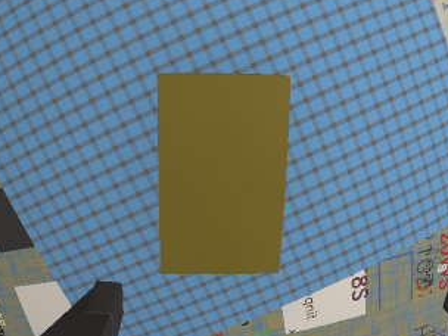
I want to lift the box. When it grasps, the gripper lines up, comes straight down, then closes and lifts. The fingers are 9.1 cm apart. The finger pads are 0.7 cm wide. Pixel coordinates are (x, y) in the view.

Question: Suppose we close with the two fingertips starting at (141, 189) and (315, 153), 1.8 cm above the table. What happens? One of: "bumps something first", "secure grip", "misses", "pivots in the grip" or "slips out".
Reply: secure grip
